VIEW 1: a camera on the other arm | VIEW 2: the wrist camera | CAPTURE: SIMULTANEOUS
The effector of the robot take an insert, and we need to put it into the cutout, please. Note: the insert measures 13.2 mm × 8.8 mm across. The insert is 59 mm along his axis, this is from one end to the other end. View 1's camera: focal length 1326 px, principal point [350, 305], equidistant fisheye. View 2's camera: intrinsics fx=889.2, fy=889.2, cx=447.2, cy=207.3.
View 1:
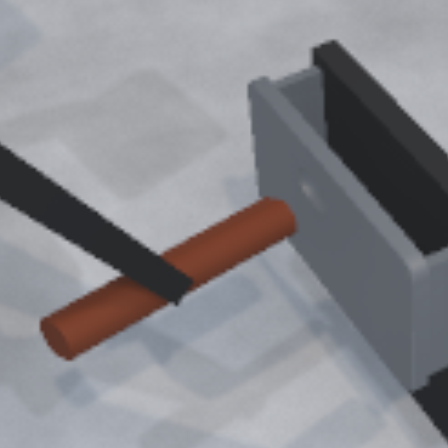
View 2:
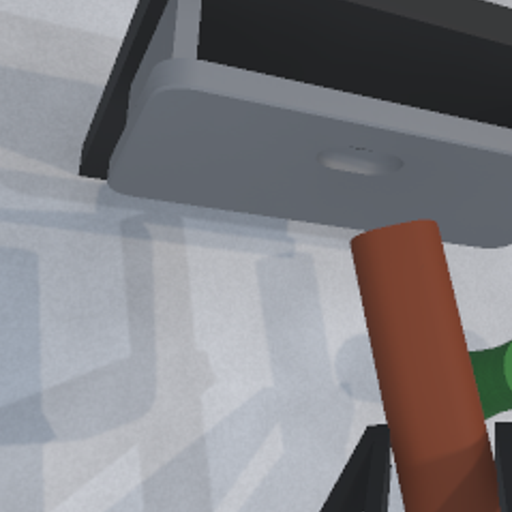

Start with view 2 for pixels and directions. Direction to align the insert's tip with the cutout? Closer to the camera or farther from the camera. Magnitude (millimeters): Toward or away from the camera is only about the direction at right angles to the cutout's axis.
0 mm
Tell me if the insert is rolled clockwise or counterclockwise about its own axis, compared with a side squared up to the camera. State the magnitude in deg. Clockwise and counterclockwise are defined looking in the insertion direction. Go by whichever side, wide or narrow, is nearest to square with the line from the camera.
clockwise, 1°
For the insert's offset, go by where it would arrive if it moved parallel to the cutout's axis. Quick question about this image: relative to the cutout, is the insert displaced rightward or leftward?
It's displaced rightward.
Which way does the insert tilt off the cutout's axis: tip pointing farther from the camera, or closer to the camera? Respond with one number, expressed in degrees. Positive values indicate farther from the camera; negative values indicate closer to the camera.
0
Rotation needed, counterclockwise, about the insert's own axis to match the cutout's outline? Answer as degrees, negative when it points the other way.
-28
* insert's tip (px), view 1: [278, 215]
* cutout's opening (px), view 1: [312, 190]
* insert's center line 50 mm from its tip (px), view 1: [93, 318]
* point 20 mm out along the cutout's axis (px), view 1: [235, 223]
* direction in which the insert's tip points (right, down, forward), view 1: [0.75, -0.46, 0.48]
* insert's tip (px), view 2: [394, 234]
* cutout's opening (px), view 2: [360, 161]
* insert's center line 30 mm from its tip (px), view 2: [439, 439]
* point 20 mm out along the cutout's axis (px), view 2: [357, 291]
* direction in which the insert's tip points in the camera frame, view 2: [-0.23, -0.92, 0.31]
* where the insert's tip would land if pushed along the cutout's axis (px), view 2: [394, 162]
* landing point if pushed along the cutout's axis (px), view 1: [322, 197]
